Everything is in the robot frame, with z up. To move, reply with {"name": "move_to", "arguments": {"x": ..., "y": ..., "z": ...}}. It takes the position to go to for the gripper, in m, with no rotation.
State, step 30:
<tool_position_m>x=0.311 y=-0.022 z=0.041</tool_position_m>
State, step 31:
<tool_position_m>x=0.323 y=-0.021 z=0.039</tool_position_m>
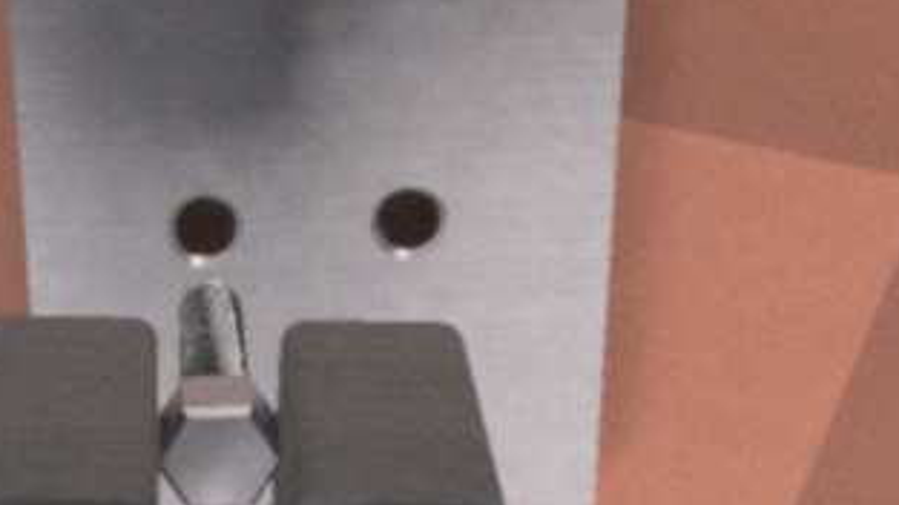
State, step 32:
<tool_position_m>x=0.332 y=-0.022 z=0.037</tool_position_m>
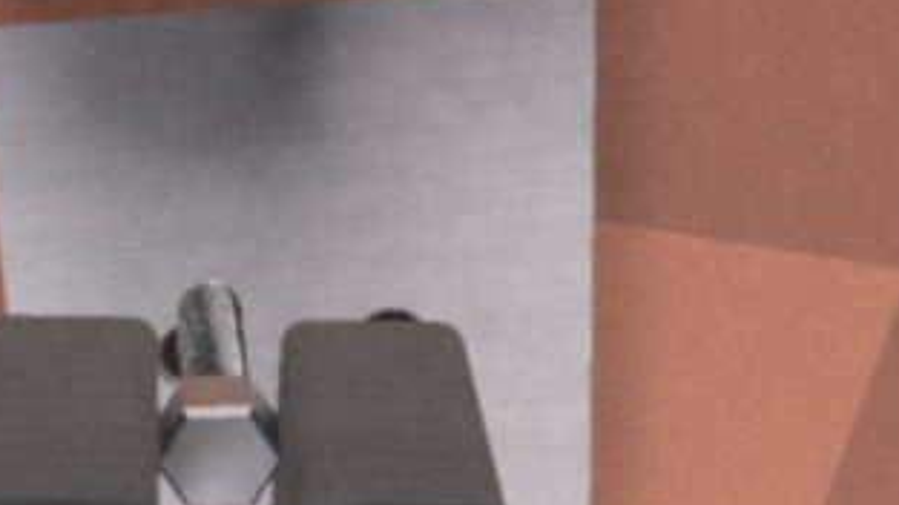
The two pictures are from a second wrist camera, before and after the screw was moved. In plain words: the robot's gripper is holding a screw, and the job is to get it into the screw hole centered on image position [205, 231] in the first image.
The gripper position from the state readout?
x=0.332 y=-0.022 z=0.037
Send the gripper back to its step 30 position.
{"name": "move_to", "arguments": {"x": 0.311, "y": -0.022, "z": 0.041}}
